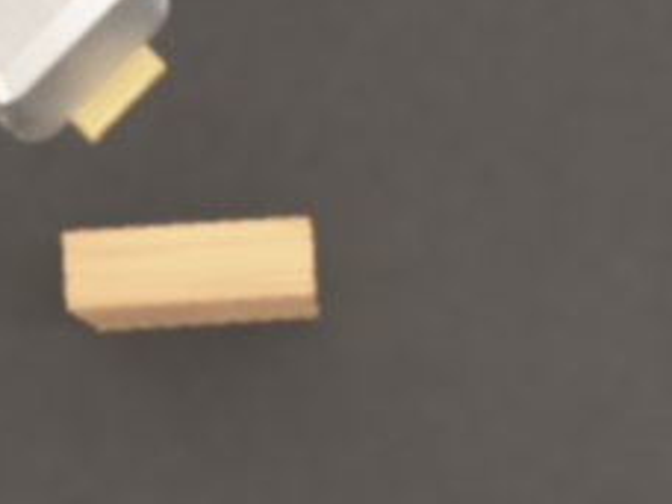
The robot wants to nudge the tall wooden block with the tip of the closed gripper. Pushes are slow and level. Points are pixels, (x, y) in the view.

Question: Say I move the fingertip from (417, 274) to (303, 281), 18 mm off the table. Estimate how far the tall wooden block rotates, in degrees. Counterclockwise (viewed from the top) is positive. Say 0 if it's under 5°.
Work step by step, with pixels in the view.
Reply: In the view, it goes mostly left.
The center of mass is at (197, 277). Projected to the push's height, it's at (202, 284).
The push's line passes through the center of mass.
Pushing left, through the center of mass, slides it with almost no turn.
Answer: 0
